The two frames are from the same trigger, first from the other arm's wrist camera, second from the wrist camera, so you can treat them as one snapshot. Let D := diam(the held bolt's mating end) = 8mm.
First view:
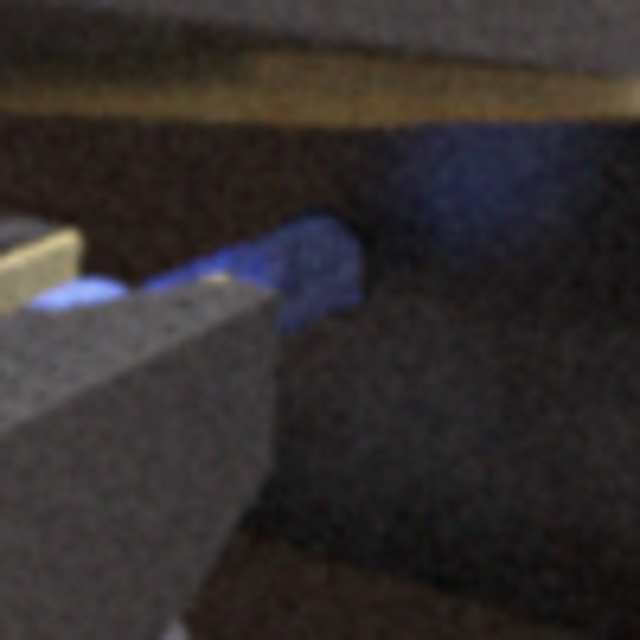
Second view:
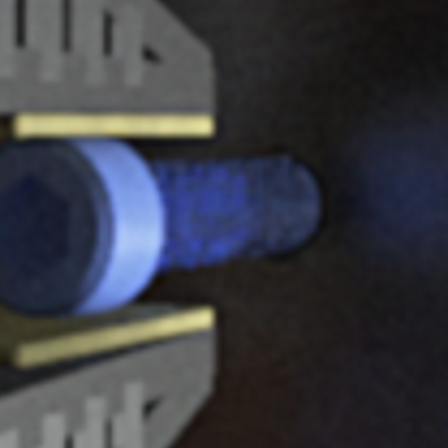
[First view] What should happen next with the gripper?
It's lined up and straight, so push it straight in.
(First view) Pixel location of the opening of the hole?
(325, 262)
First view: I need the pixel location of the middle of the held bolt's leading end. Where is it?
(324, 263)
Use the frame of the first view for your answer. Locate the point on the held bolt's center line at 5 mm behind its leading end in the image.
(290, 278)
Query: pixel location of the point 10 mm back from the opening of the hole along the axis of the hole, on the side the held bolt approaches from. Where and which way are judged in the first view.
(255, 294)
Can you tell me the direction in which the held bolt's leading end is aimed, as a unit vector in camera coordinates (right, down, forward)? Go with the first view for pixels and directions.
[0.48, -0.26, 0.84]
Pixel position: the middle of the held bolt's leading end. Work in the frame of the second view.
(279, 204)
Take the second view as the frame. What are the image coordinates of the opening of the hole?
(280, 204)
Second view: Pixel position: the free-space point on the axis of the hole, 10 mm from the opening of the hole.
(223, 209)
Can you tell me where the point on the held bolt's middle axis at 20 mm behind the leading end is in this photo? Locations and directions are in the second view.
(157, 215)
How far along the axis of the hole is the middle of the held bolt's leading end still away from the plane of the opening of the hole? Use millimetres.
0.1 mm
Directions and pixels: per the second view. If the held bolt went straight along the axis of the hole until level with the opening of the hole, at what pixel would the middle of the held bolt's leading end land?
(280, 204)
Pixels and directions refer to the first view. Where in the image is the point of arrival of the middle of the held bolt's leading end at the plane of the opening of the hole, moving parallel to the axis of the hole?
(325, 262)
